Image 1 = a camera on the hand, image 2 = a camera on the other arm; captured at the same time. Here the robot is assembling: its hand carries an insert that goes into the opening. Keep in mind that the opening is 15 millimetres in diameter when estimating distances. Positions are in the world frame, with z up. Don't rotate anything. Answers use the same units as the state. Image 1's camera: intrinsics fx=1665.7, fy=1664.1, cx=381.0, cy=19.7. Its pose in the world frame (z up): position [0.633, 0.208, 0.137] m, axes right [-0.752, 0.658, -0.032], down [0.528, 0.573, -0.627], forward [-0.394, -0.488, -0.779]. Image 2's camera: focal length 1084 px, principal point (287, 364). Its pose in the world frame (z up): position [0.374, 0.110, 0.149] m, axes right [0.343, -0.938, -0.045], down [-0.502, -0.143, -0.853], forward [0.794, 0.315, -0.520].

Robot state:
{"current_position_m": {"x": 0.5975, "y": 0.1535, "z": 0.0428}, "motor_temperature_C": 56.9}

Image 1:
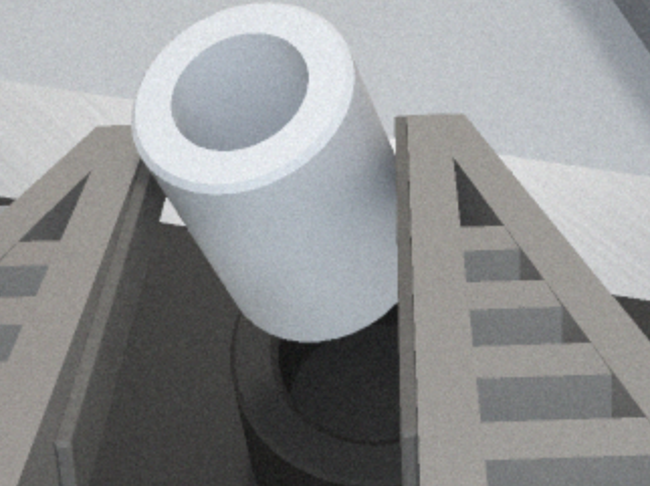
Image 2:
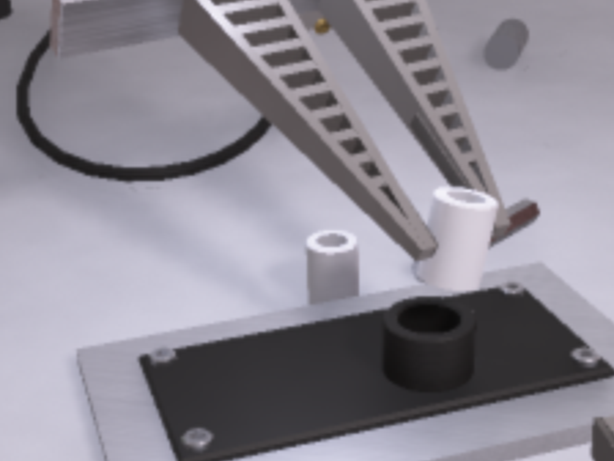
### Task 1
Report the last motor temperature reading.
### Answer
56.9 C
